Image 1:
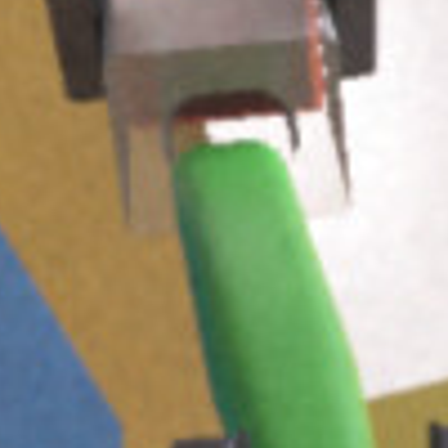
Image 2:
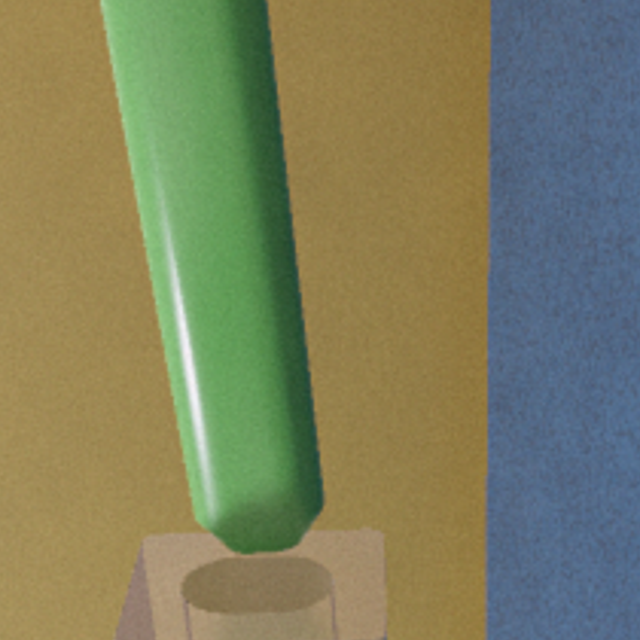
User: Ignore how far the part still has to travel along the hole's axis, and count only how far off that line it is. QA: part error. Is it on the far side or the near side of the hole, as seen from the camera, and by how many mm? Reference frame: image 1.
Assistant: Far side, 1.7 mm

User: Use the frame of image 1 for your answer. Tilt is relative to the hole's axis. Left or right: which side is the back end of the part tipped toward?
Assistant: Right

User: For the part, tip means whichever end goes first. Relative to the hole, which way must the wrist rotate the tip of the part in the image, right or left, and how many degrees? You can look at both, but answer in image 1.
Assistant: Right, 3 degrees

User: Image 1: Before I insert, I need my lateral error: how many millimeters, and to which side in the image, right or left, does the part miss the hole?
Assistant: 1.0 mm, left

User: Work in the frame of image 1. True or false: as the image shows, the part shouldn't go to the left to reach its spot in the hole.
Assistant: True
